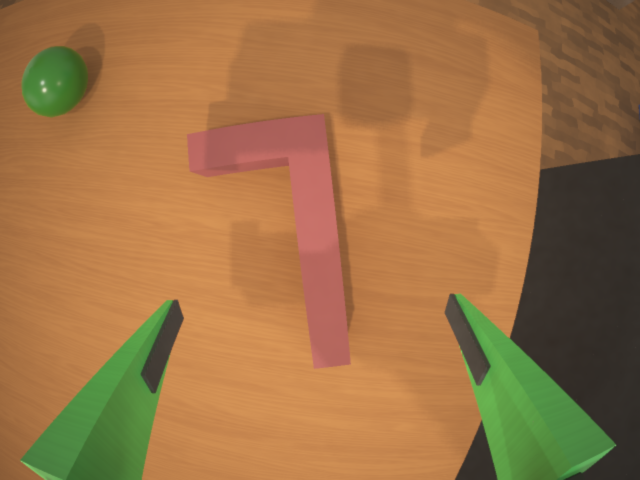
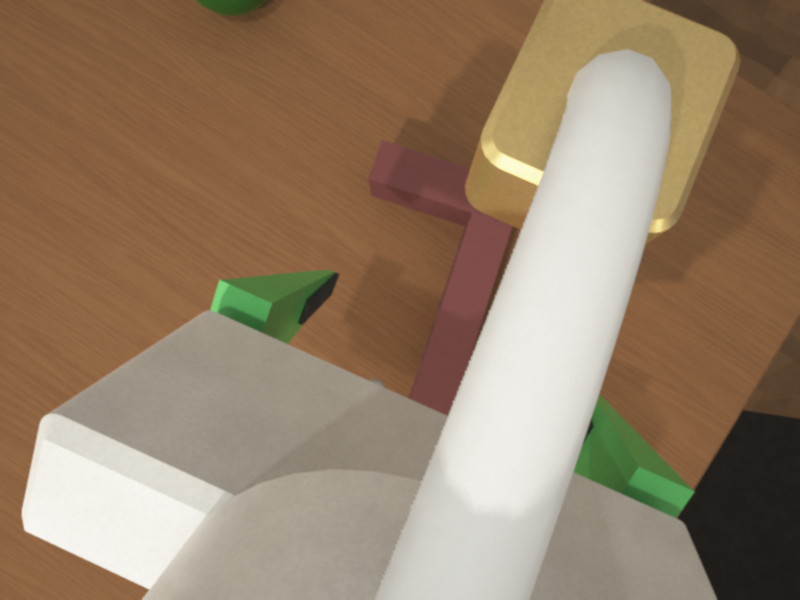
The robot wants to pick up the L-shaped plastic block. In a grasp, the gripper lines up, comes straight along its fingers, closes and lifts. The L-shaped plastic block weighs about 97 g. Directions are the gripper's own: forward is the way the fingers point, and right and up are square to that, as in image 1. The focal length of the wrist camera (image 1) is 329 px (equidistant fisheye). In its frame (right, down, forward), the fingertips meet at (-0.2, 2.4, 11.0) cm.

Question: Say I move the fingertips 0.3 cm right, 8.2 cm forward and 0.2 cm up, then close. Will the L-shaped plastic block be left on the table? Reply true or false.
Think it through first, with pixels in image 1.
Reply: Open fingertips: (233, 207) and (401, 204)
Their height above the table: 0.9 cm
Way in: clear.
The fingers overlap it by 2.5 cm from their tips.
Width at the pads: 2.1 cm
Once gripped, the pads press on it head-on.
Weight: about 97 g
Center of mass: (296, 216)
The pads can hold that.
Answer: false
